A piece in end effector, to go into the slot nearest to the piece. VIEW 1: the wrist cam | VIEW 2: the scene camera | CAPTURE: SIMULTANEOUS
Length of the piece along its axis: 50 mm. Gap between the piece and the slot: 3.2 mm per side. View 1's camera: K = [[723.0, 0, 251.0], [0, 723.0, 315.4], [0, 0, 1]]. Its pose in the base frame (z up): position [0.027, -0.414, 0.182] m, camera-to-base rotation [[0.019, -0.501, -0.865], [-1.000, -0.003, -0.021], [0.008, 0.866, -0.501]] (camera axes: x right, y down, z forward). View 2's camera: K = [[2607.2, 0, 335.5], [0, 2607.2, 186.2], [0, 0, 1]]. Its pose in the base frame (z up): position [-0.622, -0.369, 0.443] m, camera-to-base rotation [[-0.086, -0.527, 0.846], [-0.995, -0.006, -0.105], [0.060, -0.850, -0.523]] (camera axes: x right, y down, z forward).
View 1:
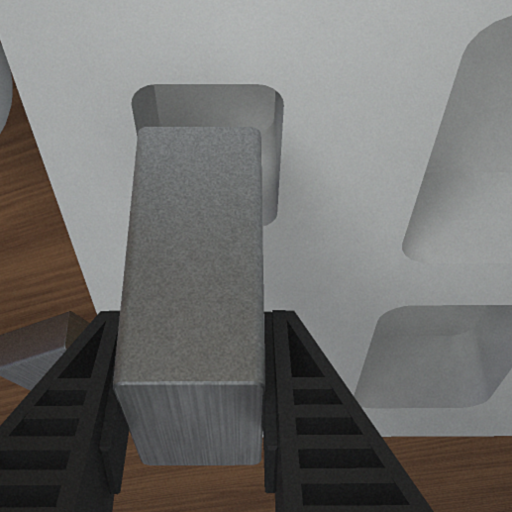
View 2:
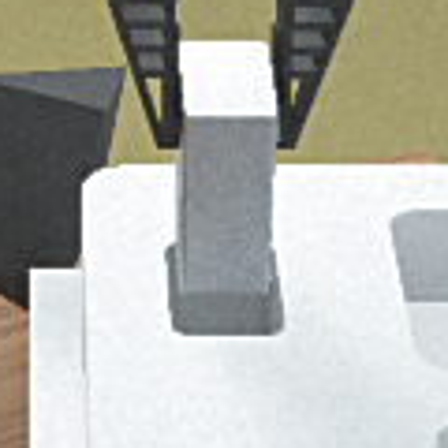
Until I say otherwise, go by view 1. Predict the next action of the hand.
It's lined up and straight, so slide it straight in.
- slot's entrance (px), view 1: (211, 164)
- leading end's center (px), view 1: (204, 192)
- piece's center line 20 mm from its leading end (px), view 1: (201, 277)
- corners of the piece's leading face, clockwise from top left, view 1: (136, 125), (261, 125), (258, 245), (157, 245)
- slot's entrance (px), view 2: (224, 287)
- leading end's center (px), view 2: (220, 253)
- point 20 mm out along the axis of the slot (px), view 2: (227, 219)
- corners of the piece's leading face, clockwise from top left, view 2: (172, 215), (258, 214), (269, 294), (179, 295)
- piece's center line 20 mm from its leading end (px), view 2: (222, 184)
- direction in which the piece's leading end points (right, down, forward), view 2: [-0.06, 0.85, 0.52]
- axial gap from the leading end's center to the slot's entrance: 9 mm
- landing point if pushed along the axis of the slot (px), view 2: (218, 283)
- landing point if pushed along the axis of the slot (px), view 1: (205, 158)
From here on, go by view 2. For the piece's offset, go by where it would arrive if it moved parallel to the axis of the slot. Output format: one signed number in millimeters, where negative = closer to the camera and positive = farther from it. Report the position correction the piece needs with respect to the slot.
-2
